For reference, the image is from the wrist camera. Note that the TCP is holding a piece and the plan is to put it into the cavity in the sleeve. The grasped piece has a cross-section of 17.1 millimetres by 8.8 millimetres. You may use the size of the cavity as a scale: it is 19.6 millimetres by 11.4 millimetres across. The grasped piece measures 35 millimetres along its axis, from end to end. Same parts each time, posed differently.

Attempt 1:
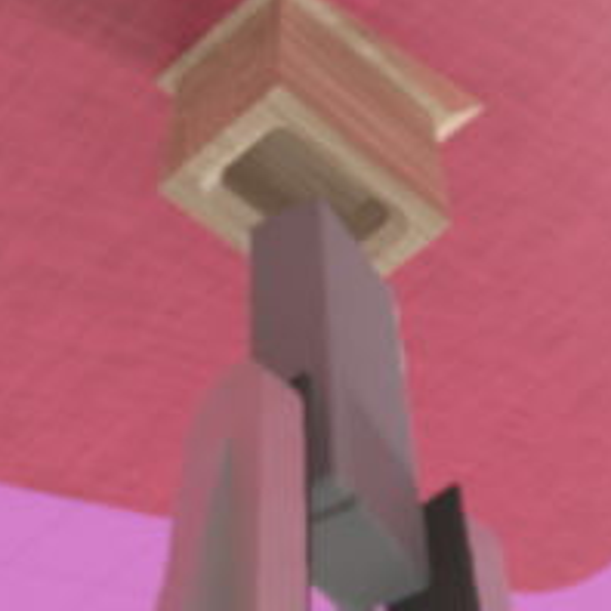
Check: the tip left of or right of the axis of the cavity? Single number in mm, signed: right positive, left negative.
+2
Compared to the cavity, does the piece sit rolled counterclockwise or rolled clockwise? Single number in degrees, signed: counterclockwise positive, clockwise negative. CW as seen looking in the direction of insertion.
-15
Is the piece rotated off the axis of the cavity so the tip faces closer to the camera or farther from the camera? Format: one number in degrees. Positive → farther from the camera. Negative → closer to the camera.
-1
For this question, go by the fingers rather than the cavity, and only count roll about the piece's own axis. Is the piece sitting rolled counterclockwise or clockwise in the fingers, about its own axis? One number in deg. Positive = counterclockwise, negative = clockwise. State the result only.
-15
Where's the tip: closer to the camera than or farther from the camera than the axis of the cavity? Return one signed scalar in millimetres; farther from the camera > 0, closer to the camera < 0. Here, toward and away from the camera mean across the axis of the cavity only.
-2
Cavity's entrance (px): (305, 207)
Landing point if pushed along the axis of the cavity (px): (321, 194)

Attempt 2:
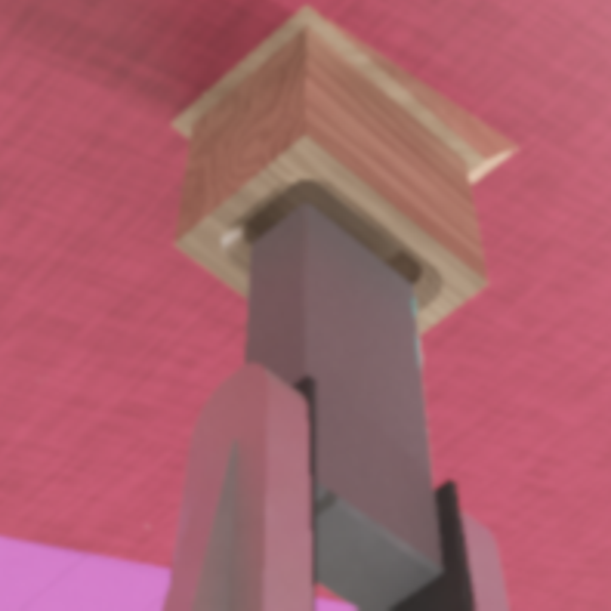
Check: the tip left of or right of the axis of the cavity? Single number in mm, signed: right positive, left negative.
0
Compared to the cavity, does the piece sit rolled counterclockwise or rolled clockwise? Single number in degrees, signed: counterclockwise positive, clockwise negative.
0
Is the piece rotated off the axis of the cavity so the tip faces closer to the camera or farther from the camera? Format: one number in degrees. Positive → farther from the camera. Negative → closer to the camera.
0
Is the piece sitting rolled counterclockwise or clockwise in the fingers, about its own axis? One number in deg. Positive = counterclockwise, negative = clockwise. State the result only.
0
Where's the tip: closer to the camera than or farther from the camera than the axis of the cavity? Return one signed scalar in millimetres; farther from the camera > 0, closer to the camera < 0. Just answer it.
0
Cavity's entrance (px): (333, 264)
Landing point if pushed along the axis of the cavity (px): (333, 264)
